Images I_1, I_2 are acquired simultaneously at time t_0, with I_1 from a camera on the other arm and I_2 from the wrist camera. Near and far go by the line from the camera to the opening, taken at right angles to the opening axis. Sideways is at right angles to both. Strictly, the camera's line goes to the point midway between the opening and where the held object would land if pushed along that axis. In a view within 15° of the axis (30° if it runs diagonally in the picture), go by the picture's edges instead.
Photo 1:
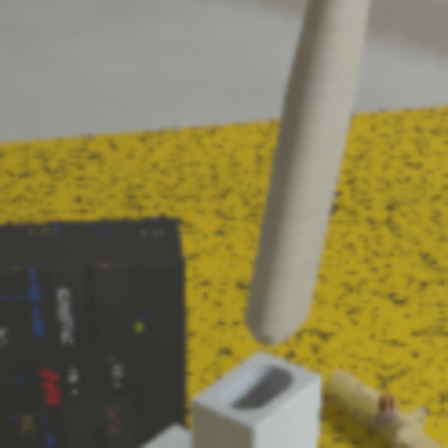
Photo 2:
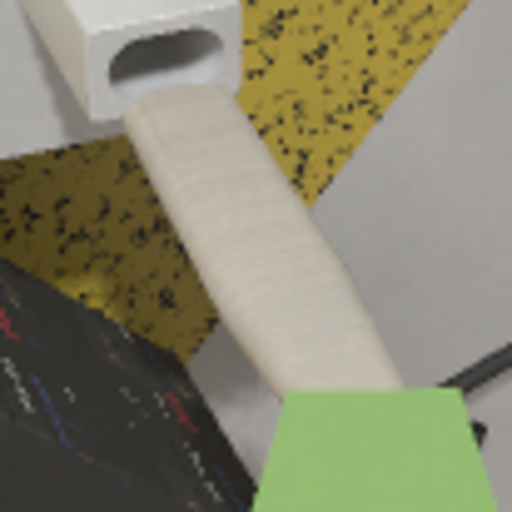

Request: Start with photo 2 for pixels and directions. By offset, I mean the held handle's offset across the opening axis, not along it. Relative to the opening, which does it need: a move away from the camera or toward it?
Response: away
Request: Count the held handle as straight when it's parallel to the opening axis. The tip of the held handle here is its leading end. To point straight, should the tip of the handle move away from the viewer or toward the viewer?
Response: toward
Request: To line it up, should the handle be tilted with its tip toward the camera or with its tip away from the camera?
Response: Tilt it 7.8° with its tip toward the camera.
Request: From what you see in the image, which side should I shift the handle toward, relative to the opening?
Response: The right
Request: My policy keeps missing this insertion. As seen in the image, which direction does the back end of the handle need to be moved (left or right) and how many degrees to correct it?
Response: Right, 2.3 degrees
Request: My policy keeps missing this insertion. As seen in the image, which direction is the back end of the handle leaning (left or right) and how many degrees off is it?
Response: Left, 2.3 degrees
